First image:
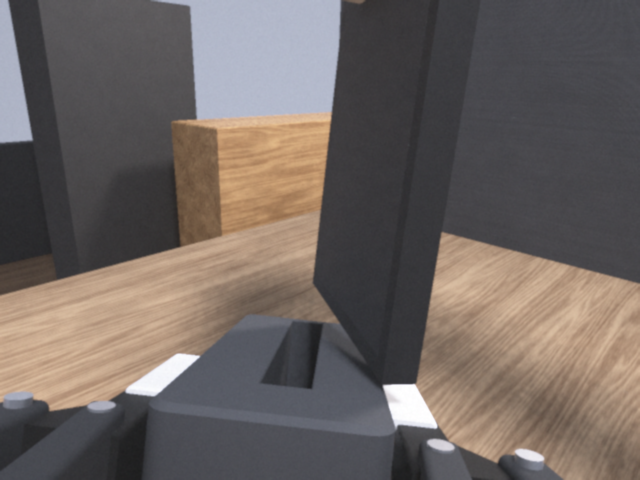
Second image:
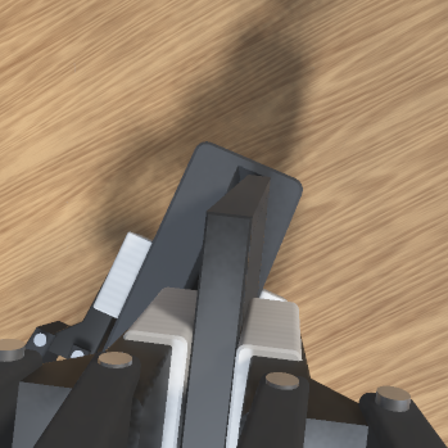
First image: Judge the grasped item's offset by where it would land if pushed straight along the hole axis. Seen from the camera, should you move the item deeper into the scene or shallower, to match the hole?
Shallower
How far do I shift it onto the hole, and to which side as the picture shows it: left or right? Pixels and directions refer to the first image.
14.0 mm to the left
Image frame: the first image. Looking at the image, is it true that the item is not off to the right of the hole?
No
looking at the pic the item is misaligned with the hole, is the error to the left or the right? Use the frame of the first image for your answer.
to the right
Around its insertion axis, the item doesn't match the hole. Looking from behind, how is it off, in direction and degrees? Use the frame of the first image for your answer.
Counter-clockwise by 17°
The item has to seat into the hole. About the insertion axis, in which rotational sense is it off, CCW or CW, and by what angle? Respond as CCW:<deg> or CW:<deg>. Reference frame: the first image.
CCW:17
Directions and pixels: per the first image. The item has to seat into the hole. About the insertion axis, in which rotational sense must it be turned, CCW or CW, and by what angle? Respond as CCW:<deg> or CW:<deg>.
CW:17
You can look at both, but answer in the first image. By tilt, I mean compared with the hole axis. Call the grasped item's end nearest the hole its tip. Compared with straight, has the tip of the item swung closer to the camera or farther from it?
farther
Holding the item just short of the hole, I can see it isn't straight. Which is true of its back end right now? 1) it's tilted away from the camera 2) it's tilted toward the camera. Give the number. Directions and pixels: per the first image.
2
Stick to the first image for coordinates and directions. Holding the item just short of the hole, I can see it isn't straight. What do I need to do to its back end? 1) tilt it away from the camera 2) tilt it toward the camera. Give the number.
1
